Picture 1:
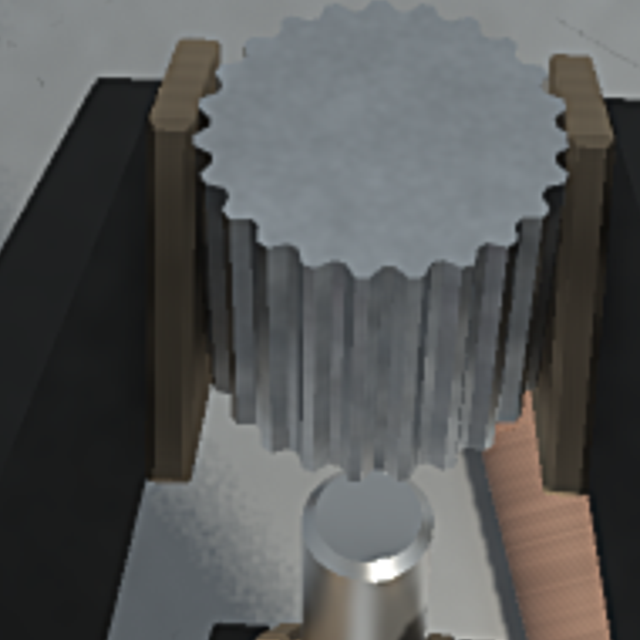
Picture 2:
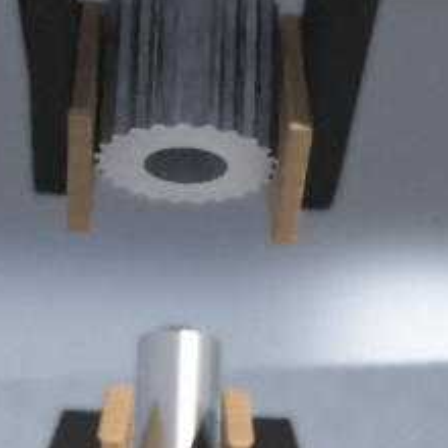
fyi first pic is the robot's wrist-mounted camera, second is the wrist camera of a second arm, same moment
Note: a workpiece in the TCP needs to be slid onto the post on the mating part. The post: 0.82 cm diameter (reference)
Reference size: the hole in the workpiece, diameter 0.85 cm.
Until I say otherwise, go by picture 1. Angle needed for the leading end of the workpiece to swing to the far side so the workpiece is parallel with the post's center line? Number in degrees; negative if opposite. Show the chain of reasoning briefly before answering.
Leading end at [375, 338]
10 mm back along its center line: [380, 222]
If it were straight, that would be at [380, 222]
The difference has a component of 0.3 px to the near side
At about 14.74 px/mm, that's 0.3 / 14.74 = 0.0 mm
Its tail end leans asin(0.0 / 10) = 0° that way
=> 0
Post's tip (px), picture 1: [368, 515]
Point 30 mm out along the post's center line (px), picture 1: [381, 195]
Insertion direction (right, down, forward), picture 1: [-0.06, 0.69, 0.72]
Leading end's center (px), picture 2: [185, 166]
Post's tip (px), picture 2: [179, 336]
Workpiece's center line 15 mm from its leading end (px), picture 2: [190, 31]
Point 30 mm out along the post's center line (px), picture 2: [189, 56]
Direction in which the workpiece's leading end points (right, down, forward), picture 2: [-0.03, 0.97, -0.22]
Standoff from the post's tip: 17.8 mm
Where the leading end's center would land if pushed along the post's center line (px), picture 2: [179, 336]
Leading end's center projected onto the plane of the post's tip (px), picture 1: [367, 514]
